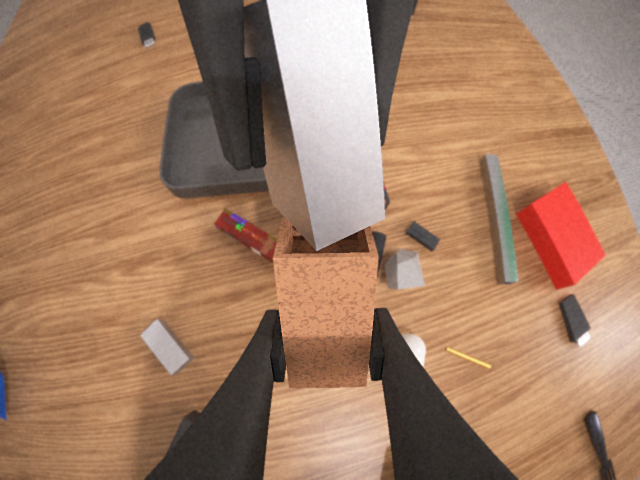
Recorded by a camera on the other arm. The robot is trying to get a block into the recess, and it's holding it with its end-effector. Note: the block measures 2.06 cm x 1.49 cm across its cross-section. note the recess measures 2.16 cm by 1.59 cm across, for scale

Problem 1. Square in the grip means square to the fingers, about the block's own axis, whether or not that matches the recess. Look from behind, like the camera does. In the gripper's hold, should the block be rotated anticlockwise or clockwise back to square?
It should be rotated clockwise by 2 degrees.
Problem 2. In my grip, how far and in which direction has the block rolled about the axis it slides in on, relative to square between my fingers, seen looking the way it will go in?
2° counterclockwise
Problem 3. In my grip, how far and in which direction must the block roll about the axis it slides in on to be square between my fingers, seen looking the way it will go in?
2° clockwise
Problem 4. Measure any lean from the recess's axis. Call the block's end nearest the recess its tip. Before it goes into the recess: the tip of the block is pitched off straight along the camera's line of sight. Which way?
Away from the lens
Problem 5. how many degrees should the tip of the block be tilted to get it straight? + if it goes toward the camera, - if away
+9°
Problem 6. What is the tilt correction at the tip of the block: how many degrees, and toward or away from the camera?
9° toward the camera
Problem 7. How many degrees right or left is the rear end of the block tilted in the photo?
7° left.
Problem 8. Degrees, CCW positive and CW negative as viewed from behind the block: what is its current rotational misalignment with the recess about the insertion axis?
29°
